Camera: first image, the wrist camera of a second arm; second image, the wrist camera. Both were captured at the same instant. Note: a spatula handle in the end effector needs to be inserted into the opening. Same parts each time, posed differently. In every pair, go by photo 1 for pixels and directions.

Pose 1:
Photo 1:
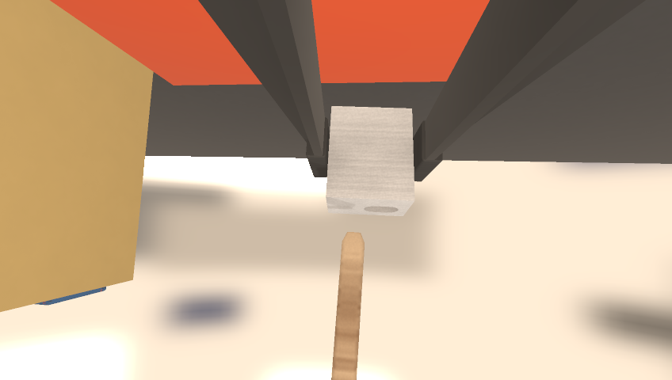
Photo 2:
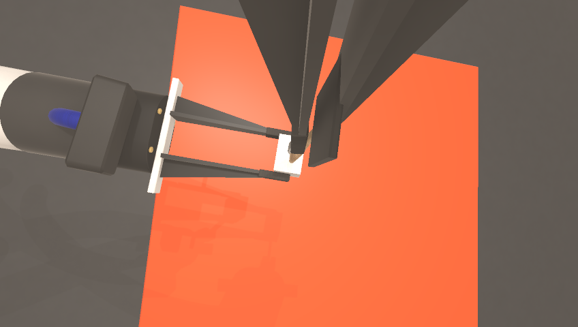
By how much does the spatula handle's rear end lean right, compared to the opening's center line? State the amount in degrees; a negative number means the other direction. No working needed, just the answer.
-2
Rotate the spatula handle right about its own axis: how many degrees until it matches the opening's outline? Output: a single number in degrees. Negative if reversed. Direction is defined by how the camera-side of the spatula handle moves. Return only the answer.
+2
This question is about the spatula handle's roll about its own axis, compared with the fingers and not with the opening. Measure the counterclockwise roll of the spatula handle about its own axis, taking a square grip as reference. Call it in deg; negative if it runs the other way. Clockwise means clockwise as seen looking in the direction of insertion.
-4

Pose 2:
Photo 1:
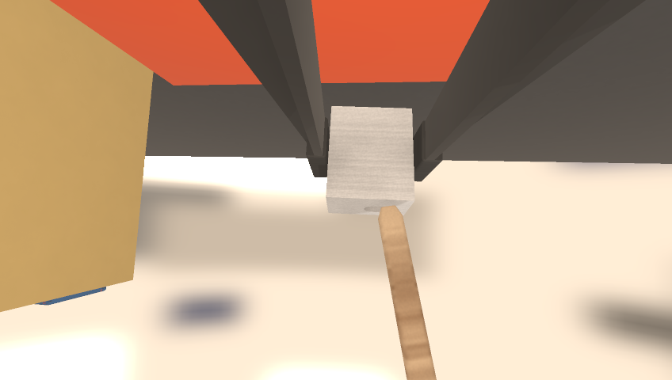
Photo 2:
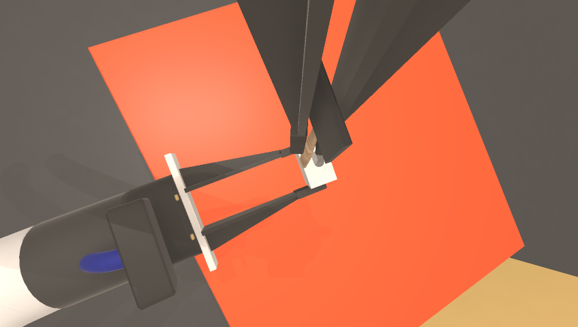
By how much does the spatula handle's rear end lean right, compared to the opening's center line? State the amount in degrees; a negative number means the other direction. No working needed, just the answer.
+10
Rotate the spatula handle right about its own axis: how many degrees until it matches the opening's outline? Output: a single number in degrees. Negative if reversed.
-2
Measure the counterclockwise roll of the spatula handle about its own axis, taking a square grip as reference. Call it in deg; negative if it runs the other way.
+22

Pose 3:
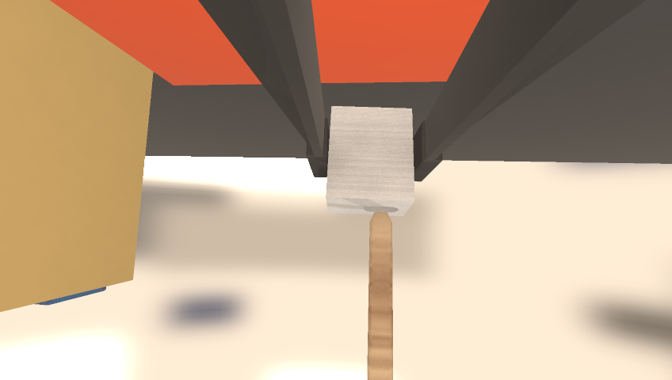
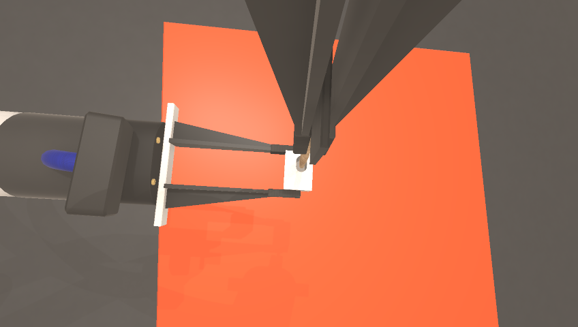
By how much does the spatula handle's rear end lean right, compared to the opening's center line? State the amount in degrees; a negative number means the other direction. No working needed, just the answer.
0
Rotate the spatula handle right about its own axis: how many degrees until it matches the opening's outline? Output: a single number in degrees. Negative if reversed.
0
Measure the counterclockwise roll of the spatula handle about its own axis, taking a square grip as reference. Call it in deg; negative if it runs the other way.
0
